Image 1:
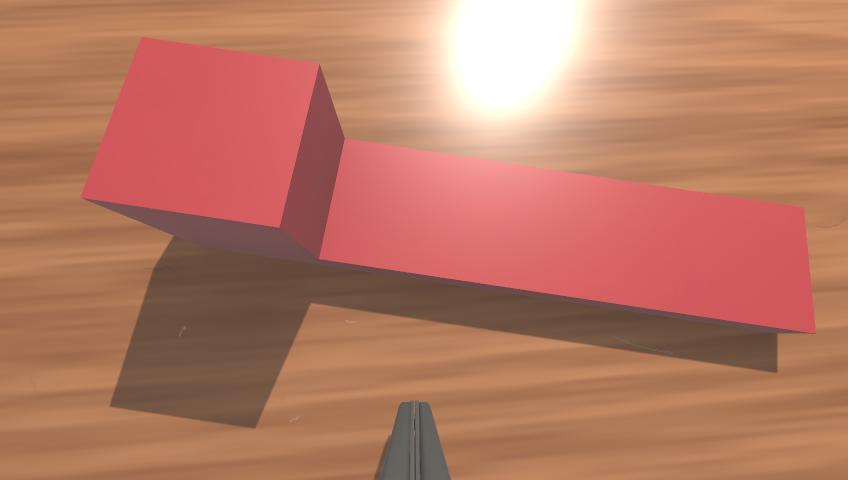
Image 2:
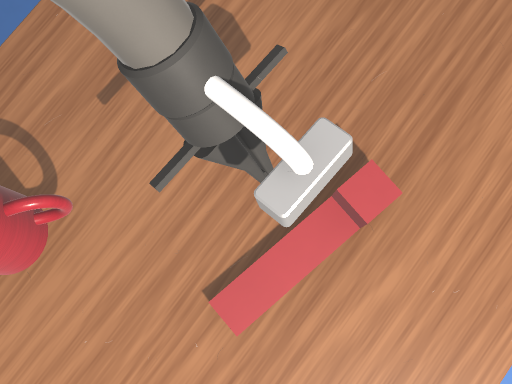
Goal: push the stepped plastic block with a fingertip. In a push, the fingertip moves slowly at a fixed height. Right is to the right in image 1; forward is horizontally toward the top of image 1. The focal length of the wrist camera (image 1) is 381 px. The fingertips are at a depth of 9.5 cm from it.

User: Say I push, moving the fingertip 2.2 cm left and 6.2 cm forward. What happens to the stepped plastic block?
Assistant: It slides, and turns clockwise by about 15° (seen from above).

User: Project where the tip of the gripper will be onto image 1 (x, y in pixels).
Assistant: (339, 175)

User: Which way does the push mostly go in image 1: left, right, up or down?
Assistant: up

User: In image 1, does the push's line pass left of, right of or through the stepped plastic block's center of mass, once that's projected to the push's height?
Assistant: Left of it
